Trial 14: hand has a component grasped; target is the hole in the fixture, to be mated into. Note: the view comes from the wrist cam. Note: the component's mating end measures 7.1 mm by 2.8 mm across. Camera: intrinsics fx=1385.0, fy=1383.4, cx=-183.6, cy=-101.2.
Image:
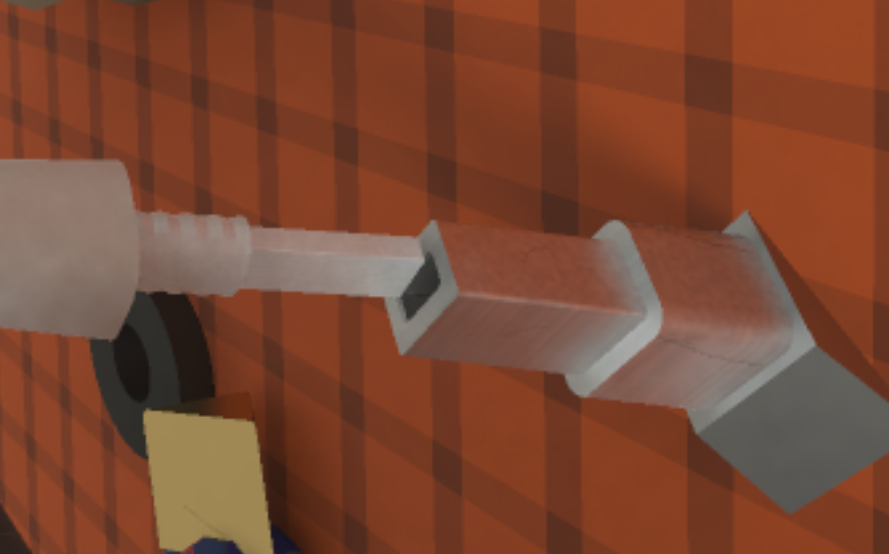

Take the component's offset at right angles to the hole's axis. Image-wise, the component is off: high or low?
High
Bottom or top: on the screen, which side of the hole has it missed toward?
top
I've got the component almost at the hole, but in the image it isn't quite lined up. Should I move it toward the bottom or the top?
bottom
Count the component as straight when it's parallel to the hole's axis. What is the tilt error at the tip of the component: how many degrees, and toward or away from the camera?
2° toward the camera
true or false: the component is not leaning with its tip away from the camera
true
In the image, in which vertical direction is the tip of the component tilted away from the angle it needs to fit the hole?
Up
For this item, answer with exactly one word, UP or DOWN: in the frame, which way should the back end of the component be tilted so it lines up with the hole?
UP
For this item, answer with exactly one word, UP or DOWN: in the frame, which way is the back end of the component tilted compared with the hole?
DOWN
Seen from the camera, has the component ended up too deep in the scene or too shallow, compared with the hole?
Too deep
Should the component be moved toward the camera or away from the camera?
toward the camera
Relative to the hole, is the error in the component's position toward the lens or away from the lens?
Away from the lens
